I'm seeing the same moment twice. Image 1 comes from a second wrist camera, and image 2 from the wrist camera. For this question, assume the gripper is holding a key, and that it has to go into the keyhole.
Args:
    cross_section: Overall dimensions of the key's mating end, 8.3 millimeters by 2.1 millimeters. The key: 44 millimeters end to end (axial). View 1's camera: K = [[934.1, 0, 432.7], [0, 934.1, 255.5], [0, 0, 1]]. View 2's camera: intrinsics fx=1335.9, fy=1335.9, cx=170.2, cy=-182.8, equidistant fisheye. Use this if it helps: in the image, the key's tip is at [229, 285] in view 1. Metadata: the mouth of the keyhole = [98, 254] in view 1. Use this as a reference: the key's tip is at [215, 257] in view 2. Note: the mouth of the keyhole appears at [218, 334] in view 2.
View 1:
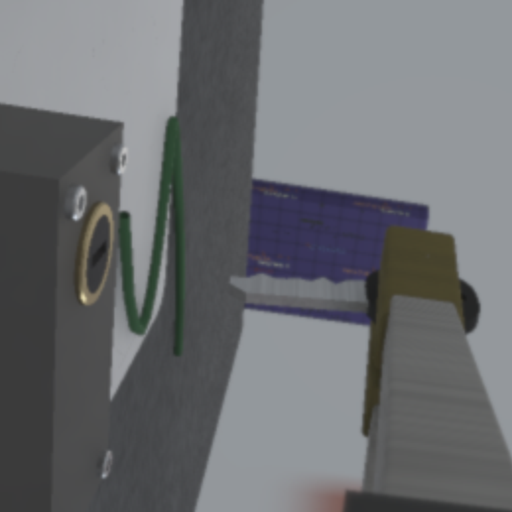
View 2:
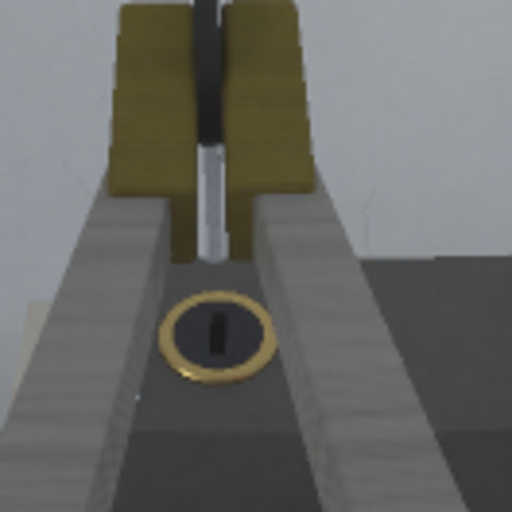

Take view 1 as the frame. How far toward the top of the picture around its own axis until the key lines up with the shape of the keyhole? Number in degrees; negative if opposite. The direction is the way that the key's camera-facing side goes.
3
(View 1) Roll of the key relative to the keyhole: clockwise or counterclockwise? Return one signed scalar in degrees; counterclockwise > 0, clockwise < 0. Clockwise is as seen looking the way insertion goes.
3
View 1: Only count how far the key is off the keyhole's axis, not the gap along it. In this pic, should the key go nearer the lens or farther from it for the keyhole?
Farther
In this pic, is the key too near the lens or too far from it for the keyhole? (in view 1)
Too near
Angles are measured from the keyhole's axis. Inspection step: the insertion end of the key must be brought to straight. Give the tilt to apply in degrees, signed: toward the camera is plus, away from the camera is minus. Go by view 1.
-5°
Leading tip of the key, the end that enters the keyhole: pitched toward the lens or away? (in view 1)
Toward the lens
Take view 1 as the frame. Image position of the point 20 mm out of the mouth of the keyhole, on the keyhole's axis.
[212, 270]
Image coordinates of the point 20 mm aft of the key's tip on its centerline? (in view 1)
[344, 294]
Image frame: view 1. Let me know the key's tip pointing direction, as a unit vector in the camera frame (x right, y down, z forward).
[-0.98, -0.09, -0.18]
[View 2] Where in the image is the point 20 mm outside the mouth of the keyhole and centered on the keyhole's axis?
[217, 249]
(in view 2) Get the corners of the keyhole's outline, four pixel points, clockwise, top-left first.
[211, 312], [227, 313], [225, 356], [208, 355]
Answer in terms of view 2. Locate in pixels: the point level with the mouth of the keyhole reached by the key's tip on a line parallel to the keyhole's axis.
[216, 359]
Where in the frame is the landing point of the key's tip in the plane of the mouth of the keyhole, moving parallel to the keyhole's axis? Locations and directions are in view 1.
[89, 265]
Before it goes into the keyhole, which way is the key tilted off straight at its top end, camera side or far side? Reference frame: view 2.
Far side
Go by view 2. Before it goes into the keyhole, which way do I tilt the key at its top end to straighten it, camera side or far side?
Camera side
